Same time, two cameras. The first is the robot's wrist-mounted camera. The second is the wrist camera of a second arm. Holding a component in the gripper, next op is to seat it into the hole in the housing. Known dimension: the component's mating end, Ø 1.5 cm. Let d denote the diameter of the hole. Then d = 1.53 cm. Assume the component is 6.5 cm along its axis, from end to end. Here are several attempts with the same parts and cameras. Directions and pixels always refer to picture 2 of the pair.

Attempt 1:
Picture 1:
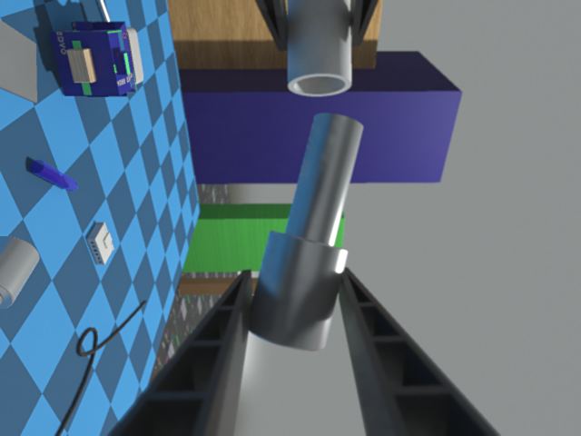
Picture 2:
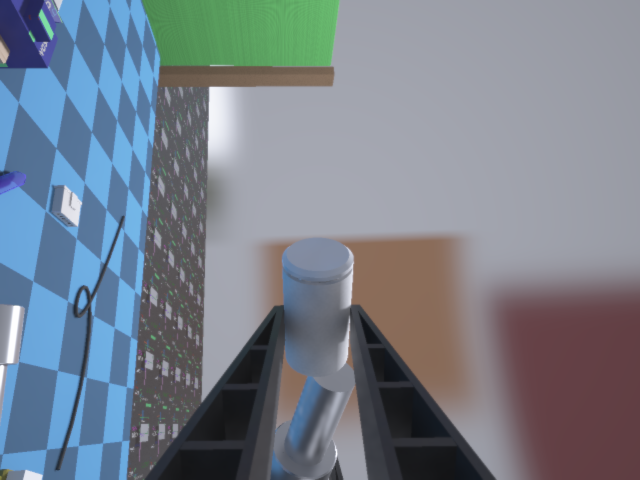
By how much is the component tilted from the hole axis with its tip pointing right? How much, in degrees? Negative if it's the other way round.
+14.6
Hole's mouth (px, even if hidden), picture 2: (316, 352)
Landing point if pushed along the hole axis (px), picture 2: (334, 348)

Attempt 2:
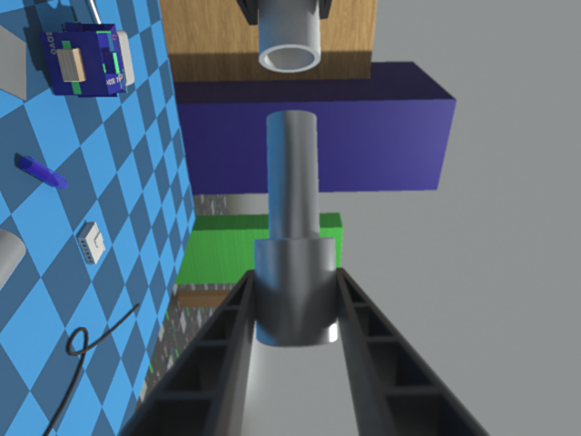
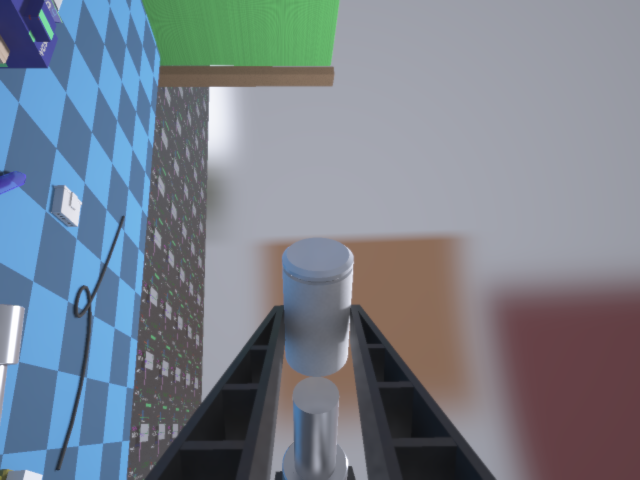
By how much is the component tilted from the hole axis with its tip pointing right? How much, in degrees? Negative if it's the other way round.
0.0
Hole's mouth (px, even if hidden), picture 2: (316, 352)
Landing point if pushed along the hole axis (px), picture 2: (316, 352)

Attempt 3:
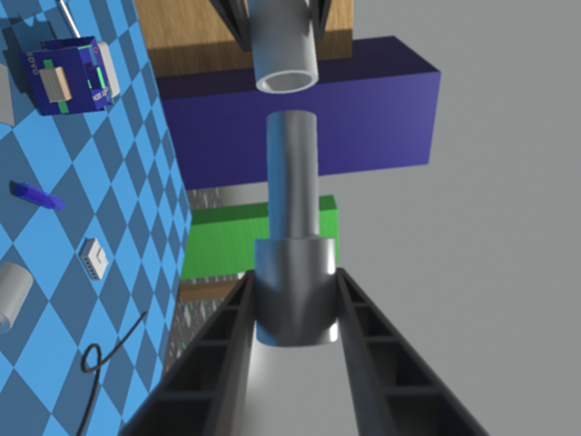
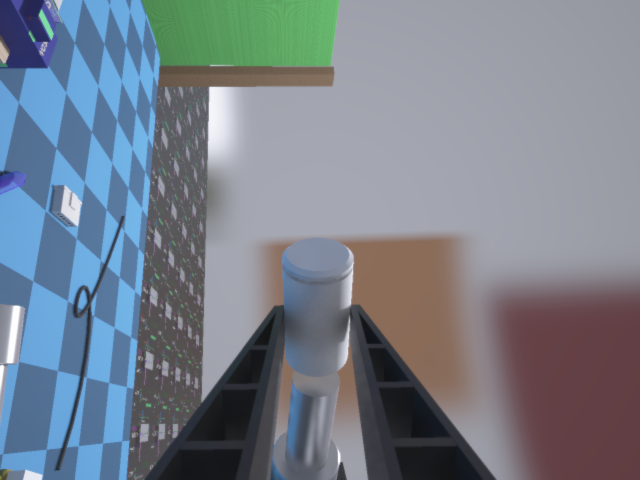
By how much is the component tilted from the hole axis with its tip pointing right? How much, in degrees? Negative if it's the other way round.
+4.9
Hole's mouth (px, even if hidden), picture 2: (316, 352)
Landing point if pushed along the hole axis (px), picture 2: (316, 353)

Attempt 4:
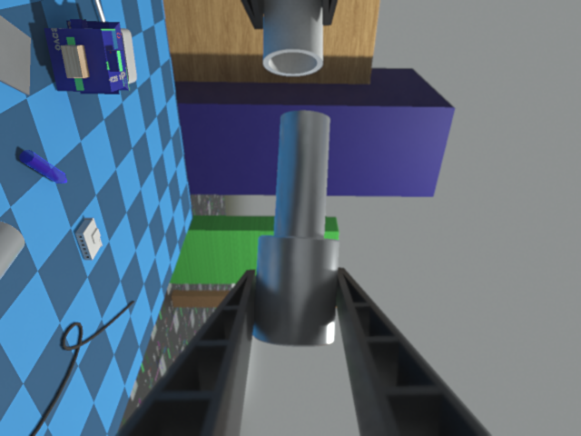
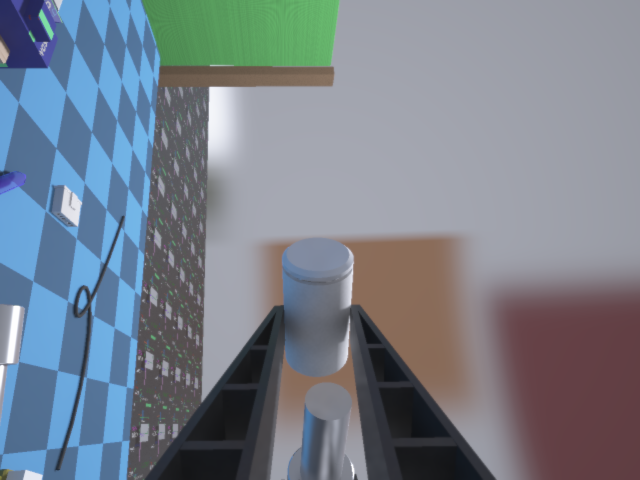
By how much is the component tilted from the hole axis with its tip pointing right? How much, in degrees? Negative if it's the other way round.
+2.9
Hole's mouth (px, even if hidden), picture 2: (316, 352)
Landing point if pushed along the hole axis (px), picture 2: (329, 358)

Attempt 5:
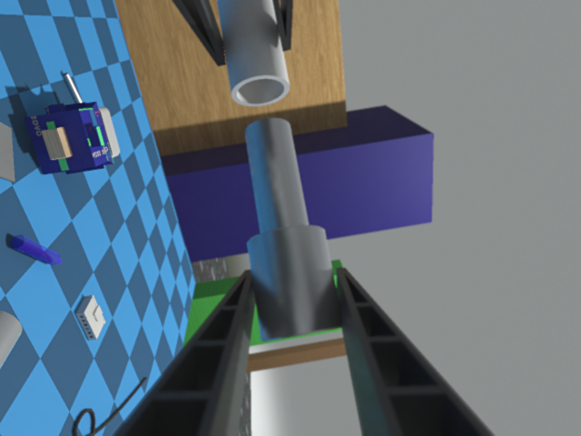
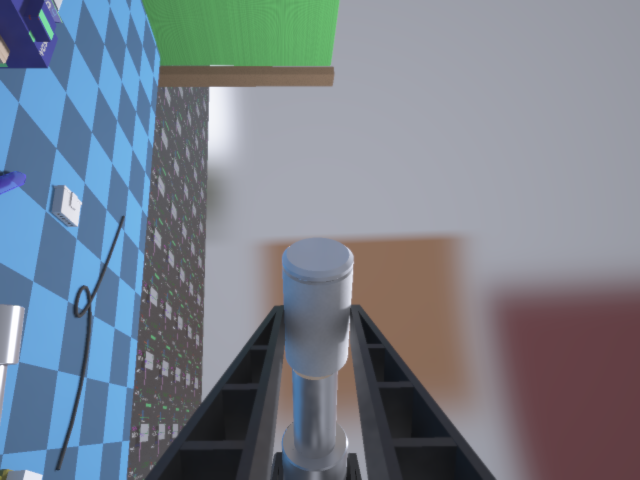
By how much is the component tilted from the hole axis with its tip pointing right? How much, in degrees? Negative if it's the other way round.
-0.4
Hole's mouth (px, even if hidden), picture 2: (316, 352)
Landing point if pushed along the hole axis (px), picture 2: (315, 339)

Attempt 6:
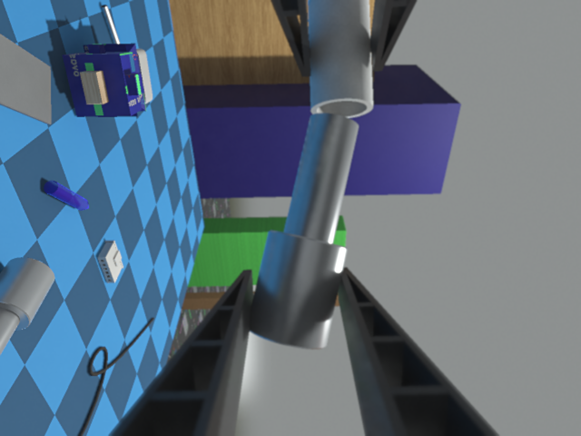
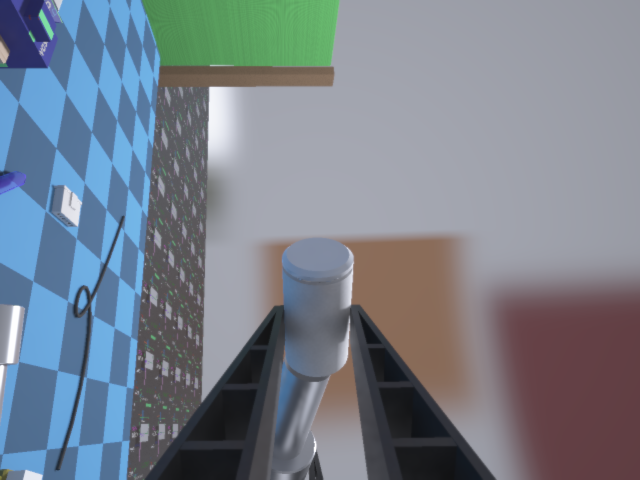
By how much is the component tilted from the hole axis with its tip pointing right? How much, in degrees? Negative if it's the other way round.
+14.2
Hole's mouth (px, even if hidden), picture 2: (316, 352)
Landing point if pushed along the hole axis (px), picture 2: (308, 353)
